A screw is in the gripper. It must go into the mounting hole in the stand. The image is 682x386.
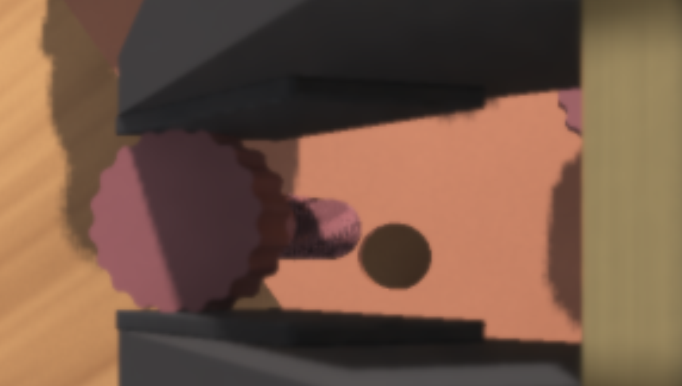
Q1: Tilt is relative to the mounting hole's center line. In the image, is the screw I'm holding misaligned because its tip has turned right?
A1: Yes
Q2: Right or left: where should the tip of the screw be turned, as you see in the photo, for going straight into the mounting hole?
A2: left
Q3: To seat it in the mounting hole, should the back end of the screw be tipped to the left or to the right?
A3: right
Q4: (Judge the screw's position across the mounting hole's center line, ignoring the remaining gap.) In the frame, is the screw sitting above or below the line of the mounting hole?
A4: Above
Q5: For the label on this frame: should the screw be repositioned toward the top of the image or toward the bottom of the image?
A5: Bottom
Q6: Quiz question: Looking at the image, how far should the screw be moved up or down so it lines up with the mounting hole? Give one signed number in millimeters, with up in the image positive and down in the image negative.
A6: -2.7 mm
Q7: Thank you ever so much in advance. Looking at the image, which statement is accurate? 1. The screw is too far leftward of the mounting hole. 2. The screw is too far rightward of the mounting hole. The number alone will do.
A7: 1
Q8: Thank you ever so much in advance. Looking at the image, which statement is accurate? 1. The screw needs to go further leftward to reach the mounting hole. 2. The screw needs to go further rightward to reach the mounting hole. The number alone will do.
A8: 2
